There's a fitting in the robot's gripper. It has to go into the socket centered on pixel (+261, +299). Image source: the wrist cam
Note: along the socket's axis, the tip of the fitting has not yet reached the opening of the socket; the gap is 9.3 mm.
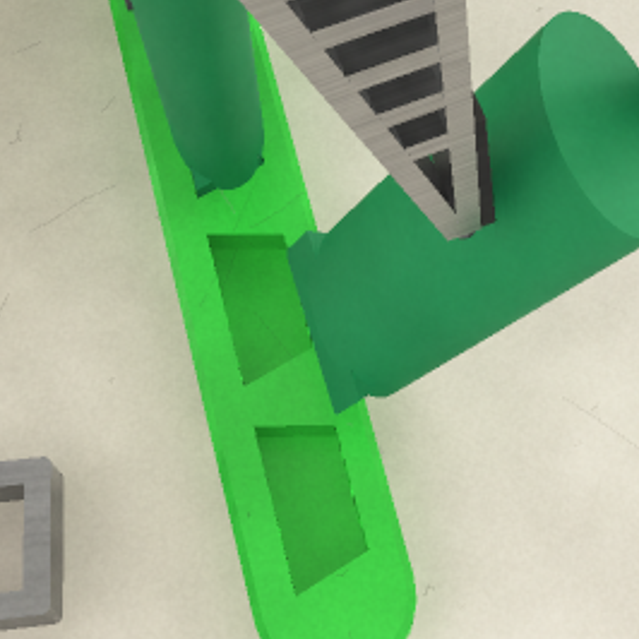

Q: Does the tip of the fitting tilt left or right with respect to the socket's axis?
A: left

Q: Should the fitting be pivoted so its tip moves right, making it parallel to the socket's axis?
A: yes

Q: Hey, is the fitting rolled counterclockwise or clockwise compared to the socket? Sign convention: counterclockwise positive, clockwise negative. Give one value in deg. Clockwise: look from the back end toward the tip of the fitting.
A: 4

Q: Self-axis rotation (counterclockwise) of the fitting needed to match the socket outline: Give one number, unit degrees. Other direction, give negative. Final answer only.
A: -4

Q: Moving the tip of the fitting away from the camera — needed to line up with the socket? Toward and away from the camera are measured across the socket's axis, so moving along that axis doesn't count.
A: yes

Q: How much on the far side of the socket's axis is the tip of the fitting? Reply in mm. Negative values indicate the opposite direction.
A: -10.2
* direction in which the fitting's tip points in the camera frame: [-0.53, 0.39, 0.76]
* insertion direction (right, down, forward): [-0.12, 0.42, 0.90]
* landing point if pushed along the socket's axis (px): (343, 344)

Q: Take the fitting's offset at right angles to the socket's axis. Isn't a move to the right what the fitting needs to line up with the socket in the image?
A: No
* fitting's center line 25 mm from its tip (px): (411, 273)
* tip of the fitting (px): (342, 326)
